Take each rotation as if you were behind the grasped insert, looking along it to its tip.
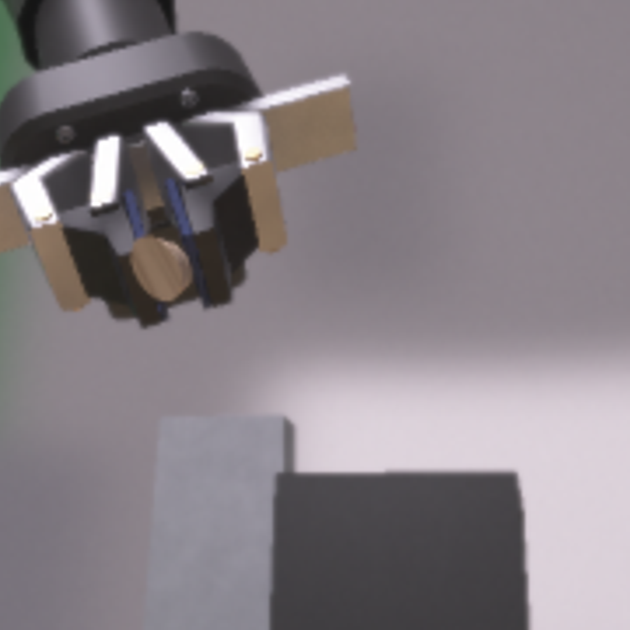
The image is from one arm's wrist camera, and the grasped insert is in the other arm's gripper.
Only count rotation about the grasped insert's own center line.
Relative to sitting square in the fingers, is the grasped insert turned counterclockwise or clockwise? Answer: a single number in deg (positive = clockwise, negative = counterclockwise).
12
